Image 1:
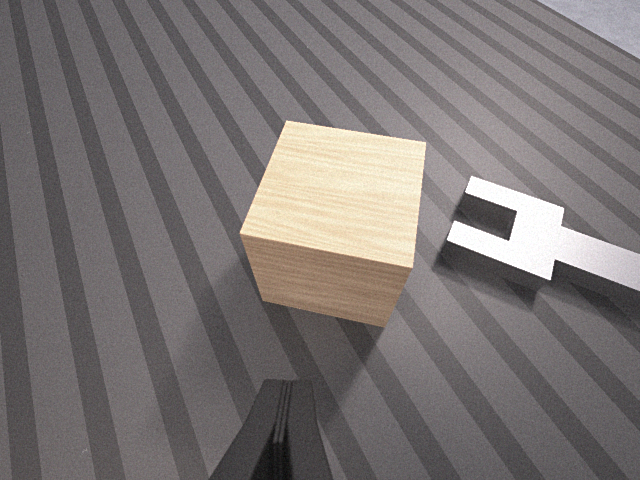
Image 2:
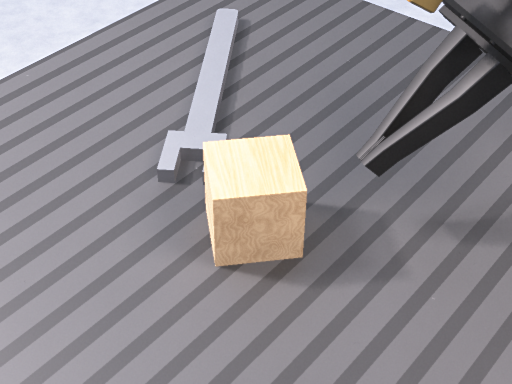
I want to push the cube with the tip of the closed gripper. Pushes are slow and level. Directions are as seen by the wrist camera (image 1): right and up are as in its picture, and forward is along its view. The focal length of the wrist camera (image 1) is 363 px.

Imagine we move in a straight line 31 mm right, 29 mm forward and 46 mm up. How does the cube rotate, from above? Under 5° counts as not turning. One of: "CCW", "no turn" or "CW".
CCW

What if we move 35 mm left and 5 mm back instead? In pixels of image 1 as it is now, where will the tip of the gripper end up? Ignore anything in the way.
[164, 414]

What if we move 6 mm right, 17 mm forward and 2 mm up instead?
[309, 379]

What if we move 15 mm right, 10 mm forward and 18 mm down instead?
[335, 446]
